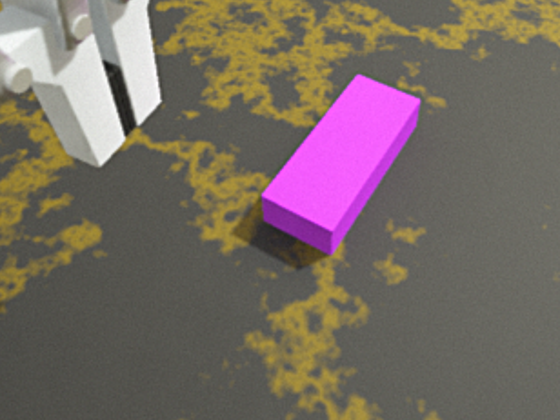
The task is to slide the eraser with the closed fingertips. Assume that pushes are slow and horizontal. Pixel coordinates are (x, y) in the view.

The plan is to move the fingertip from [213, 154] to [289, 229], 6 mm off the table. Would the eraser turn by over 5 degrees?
Yes.
